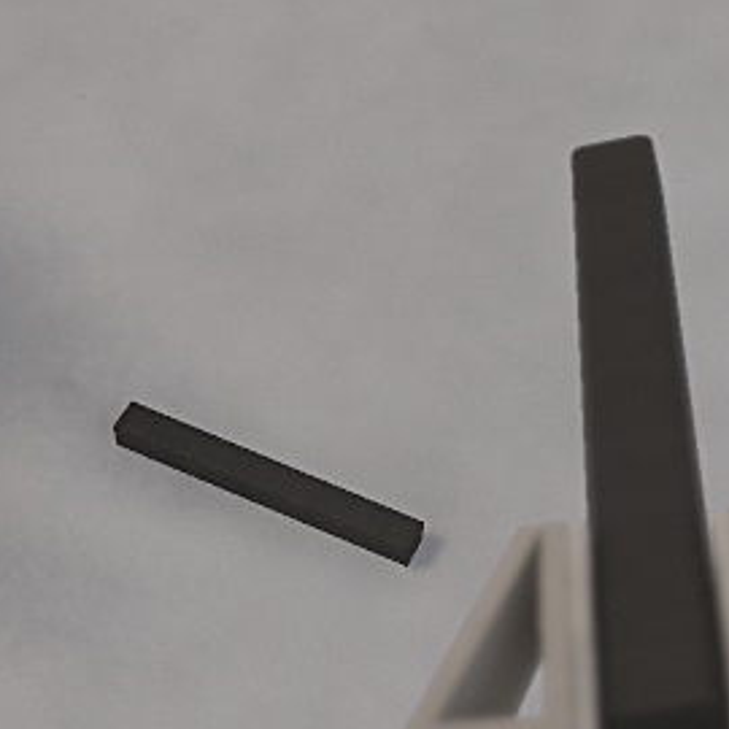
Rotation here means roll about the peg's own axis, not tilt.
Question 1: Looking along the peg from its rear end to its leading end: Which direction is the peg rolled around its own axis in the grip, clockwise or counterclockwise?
counterclockwise
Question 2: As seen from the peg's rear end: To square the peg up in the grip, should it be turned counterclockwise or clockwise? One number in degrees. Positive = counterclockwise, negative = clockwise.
-6.4
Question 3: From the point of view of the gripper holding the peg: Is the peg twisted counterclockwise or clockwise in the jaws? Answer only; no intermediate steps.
counterclockwise
